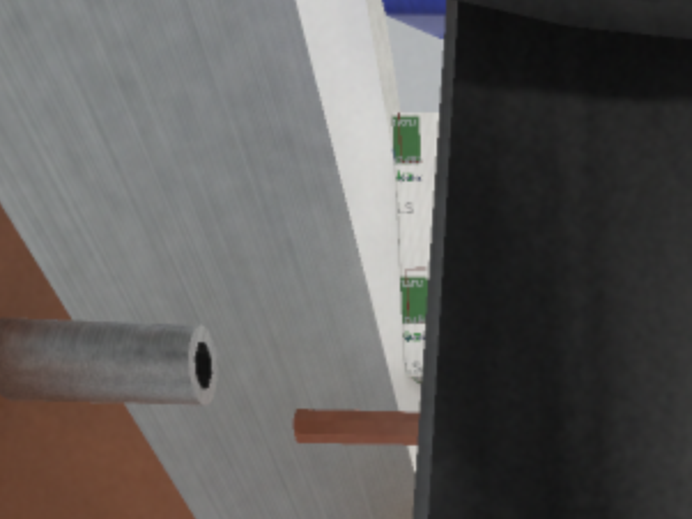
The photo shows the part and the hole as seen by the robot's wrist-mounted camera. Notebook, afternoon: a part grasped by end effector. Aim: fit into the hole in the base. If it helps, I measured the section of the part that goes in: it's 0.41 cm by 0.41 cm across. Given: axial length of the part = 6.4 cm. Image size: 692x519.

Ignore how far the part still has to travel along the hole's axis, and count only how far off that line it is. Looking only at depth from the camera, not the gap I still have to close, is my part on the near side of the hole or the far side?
It's on the far side.
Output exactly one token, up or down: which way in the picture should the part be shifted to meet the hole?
up
